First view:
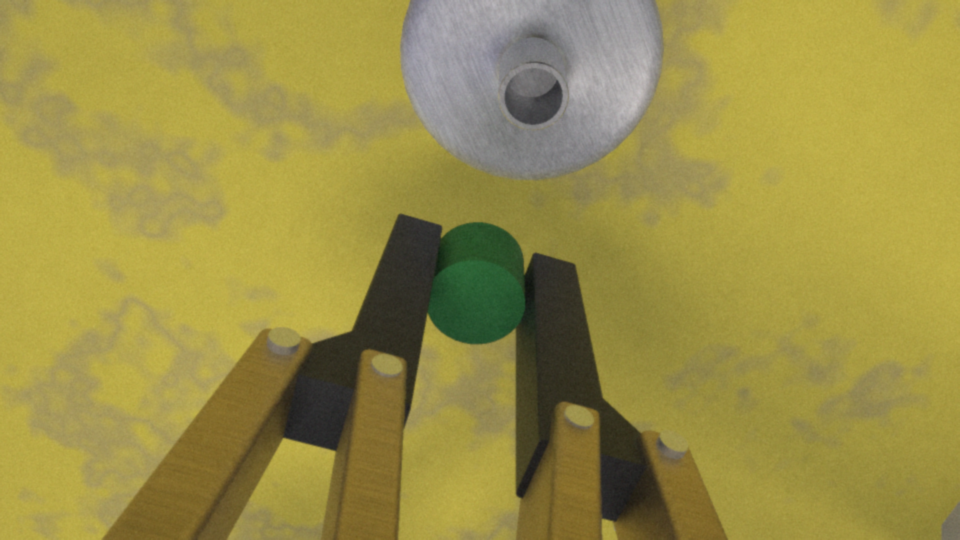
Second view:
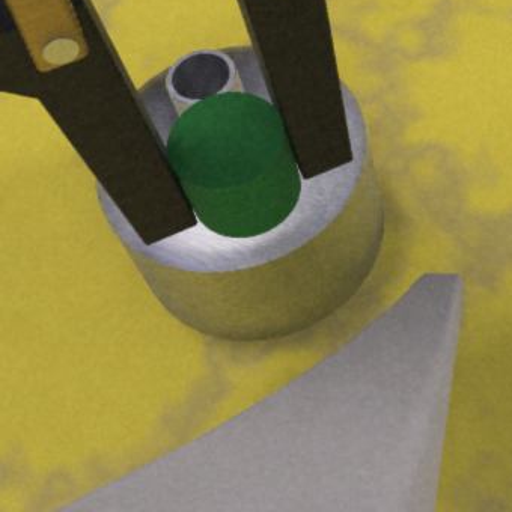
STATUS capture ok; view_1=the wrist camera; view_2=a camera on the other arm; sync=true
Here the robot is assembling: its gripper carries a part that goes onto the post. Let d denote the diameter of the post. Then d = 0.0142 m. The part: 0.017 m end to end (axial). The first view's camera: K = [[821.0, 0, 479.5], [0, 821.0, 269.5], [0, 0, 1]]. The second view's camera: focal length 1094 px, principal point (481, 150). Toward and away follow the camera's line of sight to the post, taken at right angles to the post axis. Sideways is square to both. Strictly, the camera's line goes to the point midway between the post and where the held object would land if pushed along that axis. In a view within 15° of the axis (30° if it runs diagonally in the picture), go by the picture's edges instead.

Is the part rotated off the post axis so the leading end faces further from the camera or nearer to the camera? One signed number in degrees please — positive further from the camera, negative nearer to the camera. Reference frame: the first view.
0.0
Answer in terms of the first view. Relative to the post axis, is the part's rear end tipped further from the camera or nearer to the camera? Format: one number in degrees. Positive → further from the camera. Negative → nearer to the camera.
0.0
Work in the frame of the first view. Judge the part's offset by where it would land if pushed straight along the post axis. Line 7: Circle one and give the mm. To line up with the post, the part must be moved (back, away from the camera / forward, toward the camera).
Forward, toward the camera, 34 mm
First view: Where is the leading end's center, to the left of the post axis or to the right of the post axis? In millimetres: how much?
11 mm left
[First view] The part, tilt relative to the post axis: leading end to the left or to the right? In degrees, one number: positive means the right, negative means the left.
0.0
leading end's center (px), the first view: (478, 262)
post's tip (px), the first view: (533, 96)
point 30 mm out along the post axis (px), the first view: (537, 153)
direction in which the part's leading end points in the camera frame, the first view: [0.03, -0.50, 0.87]
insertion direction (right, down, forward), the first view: [0.03, -0.50, 0.87]
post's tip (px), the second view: (200, 76)
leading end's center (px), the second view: (247, 191)
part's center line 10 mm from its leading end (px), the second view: (234, 160)
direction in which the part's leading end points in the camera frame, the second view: [0.04, 0.55, 0.83]
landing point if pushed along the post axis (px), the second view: (256, 213)
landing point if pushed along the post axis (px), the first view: (479, 245)
